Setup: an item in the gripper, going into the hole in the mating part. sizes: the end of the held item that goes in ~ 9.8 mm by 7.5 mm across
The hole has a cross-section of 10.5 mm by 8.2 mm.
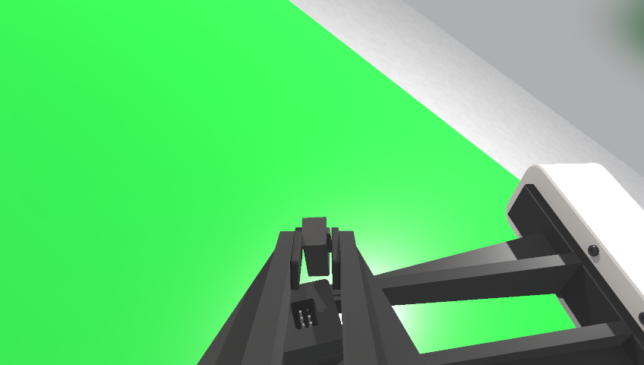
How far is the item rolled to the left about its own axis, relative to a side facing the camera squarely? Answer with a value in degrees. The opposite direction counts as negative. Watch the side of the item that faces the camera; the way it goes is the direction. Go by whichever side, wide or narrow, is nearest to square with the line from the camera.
+7

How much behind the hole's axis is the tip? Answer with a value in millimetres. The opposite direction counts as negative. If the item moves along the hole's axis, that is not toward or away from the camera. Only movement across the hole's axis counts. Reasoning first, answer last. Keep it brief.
Tip at (318, 264), hole at (305, 313)
Gap along the axis ≈ 2.9 mm
Pushed straight in, it lands at (319, 269)
Its miss has a component of 42.8 px away from the viewer
Scale that way ≈ 2.46 px/mm
Offset = 42.8 / 2.46 = 17.4 mm
Answer: +17.4

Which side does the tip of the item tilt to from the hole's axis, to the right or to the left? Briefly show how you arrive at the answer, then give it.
Tip at (318, 264)
10 mm back along its center line: (316, 248)
If it were straight, that would be at (318, 246)
The difference has a component of 1.7 px to the left
At about 2.96 px/mm, that's 1.7 / 2.96 = 0.6 mm
Its tail end leans asin(0.6 / 10) = 3° that way, so its tip points to the right
Answer: Right

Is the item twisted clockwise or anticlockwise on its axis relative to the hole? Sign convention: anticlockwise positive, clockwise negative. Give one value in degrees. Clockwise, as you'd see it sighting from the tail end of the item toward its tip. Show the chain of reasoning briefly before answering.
Across its tip, its midline runs from (308, 265) to (329, 264)
Matched to the hole, that would run from (308, 267) to (329, 262)
So it's rolled about 14° clockwise
Answer: -14

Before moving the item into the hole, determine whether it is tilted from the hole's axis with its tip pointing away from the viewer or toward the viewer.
Away

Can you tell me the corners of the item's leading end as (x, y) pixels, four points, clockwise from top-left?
(308, 253), (329, 252), (329, 276), (308, 277)

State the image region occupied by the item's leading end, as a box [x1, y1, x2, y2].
[308, 252, 329, 277]

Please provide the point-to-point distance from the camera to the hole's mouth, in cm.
18.4 cm

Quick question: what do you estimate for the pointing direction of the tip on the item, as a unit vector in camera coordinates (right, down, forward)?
[0.08, 0.66, 0.74]

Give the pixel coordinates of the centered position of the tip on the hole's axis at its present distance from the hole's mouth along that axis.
(304, 308)

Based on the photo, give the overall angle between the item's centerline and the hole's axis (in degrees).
5
